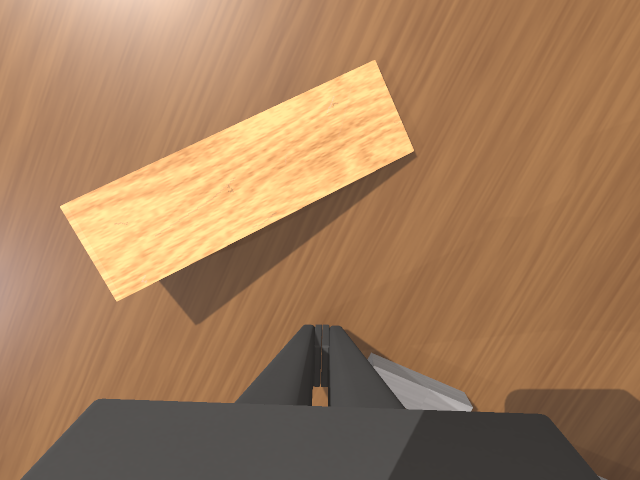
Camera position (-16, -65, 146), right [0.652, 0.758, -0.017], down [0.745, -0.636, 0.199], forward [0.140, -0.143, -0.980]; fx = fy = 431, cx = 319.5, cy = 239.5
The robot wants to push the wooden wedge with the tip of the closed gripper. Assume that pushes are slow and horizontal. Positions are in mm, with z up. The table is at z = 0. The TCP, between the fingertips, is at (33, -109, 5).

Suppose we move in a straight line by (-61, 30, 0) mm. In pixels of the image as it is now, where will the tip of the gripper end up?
(267, 151)

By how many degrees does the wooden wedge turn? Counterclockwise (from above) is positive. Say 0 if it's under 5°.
38
